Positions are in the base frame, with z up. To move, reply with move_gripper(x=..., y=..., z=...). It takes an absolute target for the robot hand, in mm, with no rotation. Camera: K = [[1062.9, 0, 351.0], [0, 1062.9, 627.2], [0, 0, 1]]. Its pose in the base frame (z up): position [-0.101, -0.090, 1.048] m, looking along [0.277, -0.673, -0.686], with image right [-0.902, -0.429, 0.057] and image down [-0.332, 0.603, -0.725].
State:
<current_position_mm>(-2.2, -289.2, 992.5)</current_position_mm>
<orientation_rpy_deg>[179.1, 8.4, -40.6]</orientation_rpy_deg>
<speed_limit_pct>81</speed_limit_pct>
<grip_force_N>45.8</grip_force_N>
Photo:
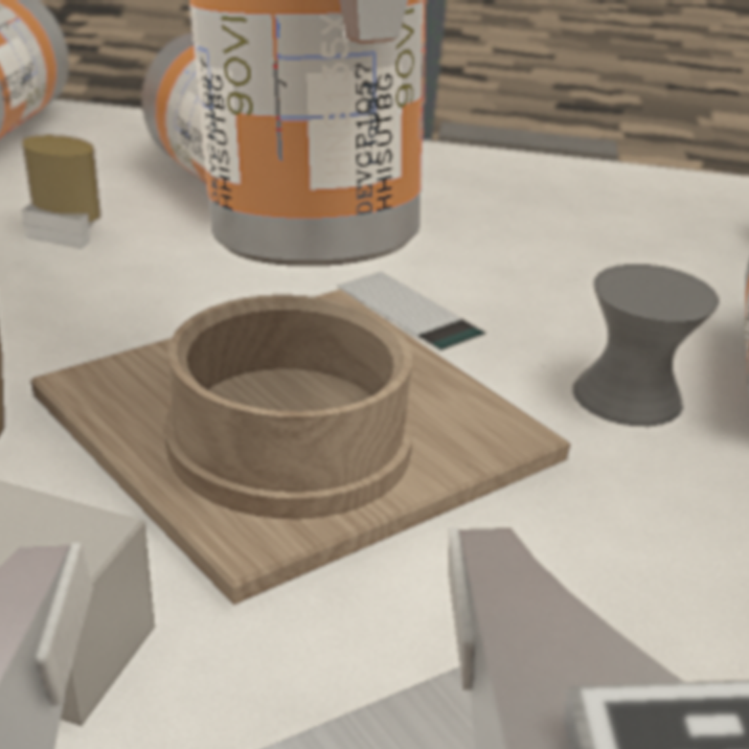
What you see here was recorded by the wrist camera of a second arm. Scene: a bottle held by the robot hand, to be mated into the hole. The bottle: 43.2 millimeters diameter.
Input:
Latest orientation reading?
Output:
[179.1, 8.4, -40.6]

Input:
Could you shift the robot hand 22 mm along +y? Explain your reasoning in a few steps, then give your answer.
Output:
Now at (-2.2, -289.2, 992.5)
Move by (0.0, 22.0, 0.0)
x: -2.2 + 0.0 = -2.2
y: -289.2 + 22.0 = -267.2
z: 992.5 + 0.0 = 992.5
Answer: move_gripper(x=-2.2, y=-267.2, z=992.5)
